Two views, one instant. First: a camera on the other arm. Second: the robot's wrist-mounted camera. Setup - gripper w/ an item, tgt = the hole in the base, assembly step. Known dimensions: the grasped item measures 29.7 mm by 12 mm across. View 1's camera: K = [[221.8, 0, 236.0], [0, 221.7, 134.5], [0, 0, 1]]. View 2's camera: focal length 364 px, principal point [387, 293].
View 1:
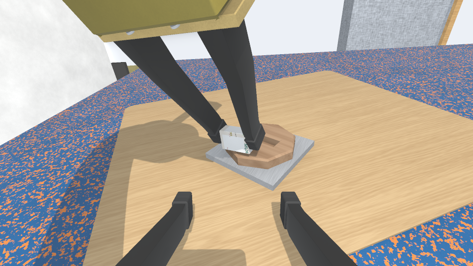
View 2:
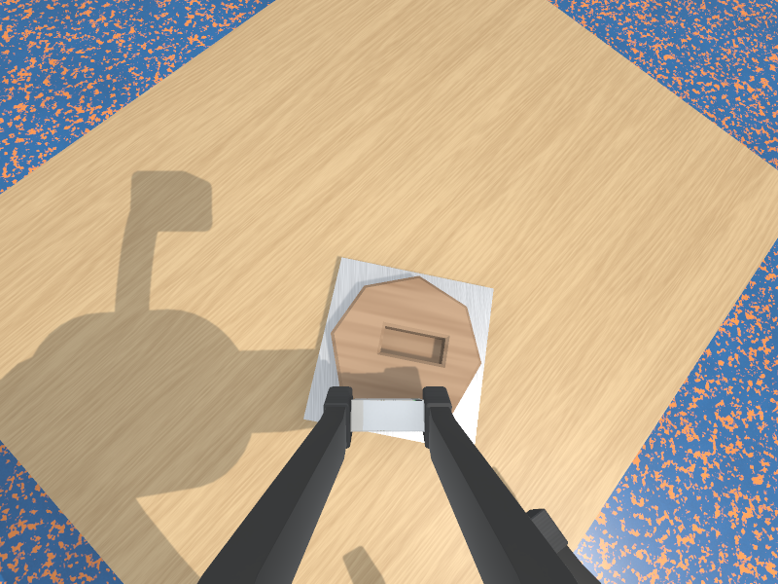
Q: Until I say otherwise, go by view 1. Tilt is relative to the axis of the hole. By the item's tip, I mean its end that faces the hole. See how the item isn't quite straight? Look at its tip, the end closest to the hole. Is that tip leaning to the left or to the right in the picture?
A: Right
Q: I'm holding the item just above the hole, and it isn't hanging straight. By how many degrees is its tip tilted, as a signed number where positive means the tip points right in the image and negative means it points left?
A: 3°
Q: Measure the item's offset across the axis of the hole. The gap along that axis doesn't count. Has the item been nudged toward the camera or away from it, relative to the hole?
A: Toward it
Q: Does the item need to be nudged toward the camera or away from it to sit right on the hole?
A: Away from it
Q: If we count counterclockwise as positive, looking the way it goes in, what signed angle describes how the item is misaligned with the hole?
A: 11°
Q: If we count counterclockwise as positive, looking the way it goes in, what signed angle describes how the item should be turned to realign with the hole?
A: -11°
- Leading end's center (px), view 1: [238, 148]
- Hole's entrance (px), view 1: [263, 138]
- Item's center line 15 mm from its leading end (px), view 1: [236, 134]
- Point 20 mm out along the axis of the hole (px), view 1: [263, 121]
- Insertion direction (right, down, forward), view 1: [0.08, 0.85, 0.52]
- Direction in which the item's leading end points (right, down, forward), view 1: [0.13, 0.87, 0.47]
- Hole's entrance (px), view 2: [413, 344]
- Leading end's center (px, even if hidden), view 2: [387, 412]
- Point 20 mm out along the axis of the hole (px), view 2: [420, 339]
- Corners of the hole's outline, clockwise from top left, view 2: [385, 325], [446, 337], [442, 364], [380, 351]
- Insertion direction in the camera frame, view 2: [-0.07, 0.24, 0.97]
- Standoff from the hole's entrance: 3.7 mm
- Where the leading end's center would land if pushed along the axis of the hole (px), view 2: [387, 411]
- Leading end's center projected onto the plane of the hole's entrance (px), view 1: [238, 151]
